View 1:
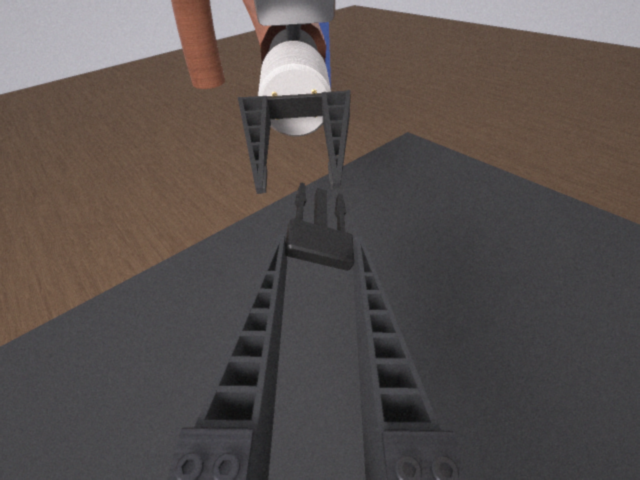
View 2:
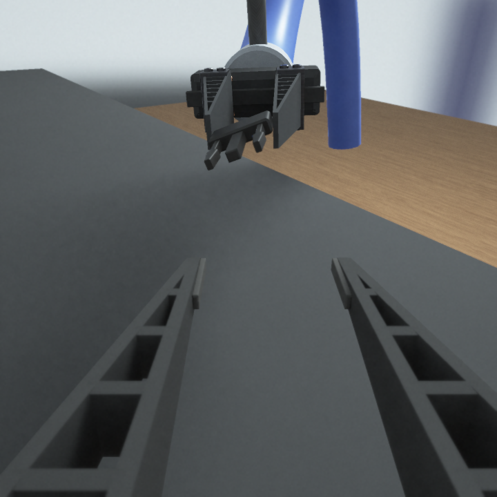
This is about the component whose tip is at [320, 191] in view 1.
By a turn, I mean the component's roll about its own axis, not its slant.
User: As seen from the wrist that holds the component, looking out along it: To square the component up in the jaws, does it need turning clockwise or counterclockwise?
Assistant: Counterclockwise
